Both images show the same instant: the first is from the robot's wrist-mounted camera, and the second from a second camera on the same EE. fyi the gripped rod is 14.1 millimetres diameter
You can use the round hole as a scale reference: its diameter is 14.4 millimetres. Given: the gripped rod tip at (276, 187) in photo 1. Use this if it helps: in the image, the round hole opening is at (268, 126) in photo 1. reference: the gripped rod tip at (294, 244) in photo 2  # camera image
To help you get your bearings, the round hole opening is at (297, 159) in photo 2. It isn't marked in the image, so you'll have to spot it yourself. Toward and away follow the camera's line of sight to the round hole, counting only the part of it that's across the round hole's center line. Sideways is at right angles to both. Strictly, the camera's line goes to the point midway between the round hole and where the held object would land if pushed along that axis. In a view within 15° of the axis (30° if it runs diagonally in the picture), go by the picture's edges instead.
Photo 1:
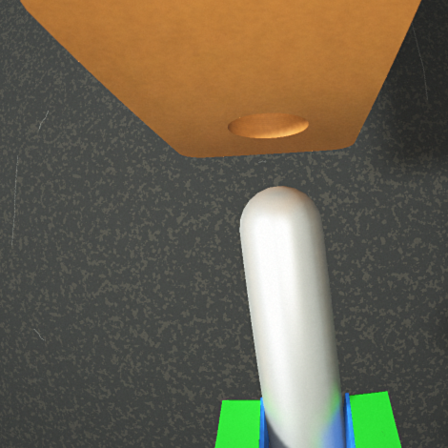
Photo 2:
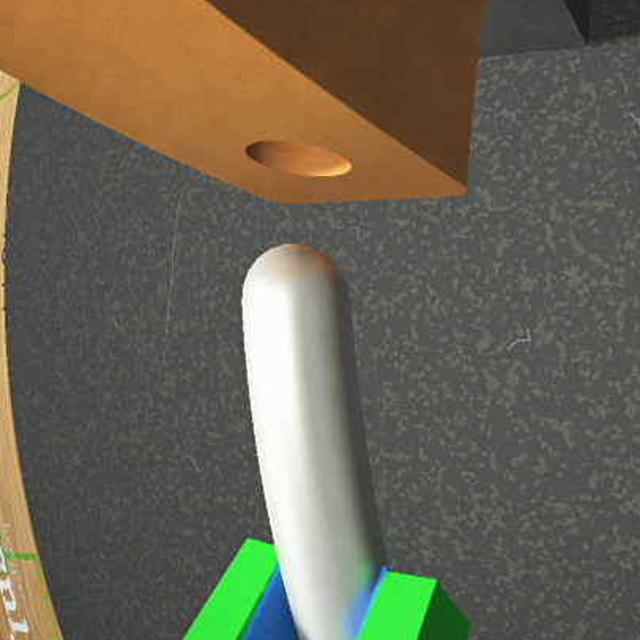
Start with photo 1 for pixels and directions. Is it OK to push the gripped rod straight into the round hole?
No. Tilt the gripped rod's tail end 4 deg to the left and 6 deg nearer to the camera, pivoting on its tip. Shift the gripped rod 0.9 mm to the left. Then slide it straight in.
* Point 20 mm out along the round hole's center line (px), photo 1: (273, 240)
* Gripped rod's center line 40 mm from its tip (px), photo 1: (302, 402)
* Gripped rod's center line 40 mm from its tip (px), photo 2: (334, 564)
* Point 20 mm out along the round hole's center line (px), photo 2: (282, 319)
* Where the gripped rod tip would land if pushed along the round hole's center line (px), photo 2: (304, 159)
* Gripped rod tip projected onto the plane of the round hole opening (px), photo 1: (273, 126)
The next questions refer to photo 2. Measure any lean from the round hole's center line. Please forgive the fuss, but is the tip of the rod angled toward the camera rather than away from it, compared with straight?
Yes
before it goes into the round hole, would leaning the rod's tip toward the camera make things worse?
yes
